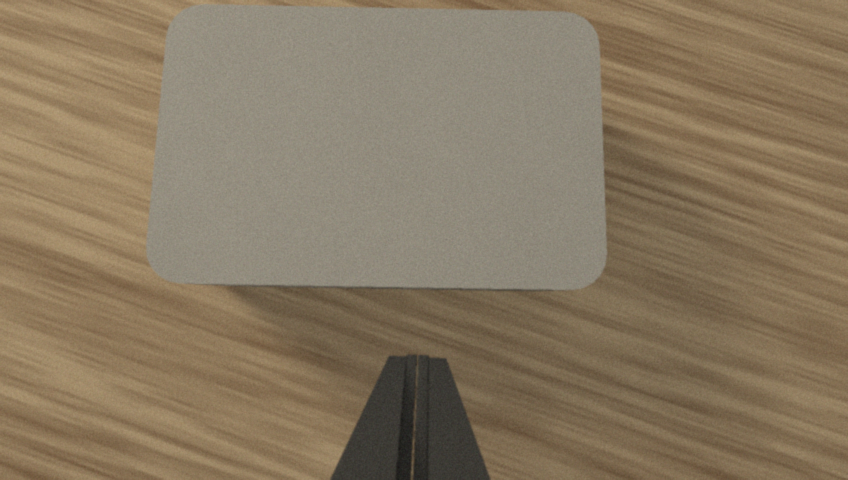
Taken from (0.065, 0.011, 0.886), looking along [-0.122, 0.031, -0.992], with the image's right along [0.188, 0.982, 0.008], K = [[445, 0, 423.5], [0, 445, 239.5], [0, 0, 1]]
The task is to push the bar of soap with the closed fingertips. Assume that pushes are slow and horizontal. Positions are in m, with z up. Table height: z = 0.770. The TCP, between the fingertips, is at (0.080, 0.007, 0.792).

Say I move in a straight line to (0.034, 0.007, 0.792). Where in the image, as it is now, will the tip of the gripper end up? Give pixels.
(376, 161)

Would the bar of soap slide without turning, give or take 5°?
Yes

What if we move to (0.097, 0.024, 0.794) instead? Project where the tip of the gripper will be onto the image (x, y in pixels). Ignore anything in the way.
(514, 442)

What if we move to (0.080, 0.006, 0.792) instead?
(411, 374)

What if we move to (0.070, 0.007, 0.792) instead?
(407, 320)

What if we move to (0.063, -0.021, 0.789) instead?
(273, 314)

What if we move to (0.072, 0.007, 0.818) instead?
(404, 345)

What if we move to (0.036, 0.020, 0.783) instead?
(435, 169)
